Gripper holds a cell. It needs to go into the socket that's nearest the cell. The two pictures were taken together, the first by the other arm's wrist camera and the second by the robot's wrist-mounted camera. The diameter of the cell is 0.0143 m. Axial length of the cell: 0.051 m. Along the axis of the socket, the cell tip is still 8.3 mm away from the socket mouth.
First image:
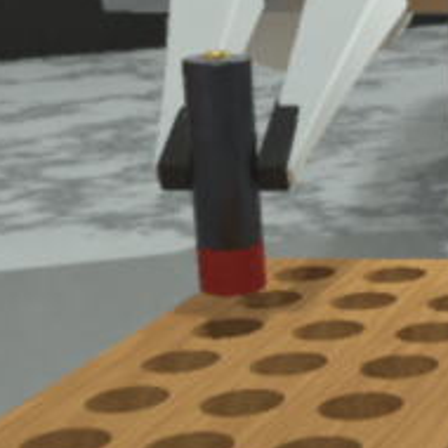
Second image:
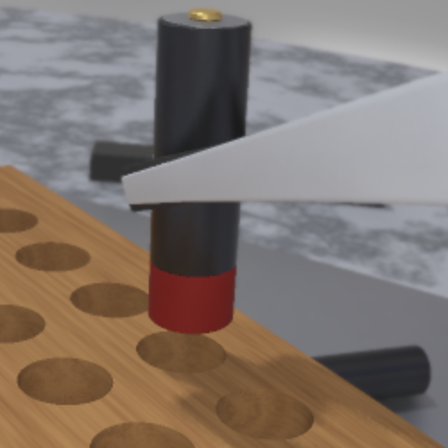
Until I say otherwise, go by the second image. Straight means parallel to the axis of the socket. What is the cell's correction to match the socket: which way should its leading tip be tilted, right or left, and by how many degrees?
Left, 3 degrees
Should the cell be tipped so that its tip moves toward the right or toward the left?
Its tip should move toward the left.
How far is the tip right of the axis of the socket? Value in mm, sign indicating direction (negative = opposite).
1
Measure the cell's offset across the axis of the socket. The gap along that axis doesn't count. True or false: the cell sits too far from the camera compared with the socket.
False
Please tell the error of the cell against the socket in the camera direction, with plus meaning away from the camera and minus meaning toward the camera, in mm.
-3 mm
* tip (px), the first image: (233, 288)
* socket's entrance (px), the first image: (227, 328)
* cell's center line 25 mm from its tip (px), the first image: (225, 175)
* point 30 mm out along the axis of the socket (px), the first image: (212, 193)
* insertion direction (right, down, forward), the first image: [0.04, 0.96, 0.29]
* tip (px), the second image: (190, 316)
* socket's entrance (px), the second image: (181, 351)
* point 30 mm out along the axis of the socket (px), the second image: (197, 187)
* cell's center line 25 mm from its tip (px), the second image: (197, 174)
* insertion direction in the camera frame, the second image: [-0.09, 0.86, 0.50]
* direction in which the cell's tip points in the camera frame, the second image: [-0.04, 0.86, 0.51]
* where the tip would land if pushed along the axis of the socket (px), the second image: (186, 359)
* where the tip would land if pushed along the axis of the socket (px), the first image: (237, 324)
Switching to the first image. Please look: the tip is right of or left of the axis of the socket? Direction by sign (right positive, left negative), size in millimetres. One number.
2
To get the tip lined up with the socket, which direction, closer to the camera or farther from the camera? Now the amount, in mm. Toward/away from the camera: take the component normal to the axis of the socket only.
2 mm closer
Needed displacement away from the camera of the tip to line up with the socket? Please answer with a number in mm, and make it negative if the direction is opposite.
-2
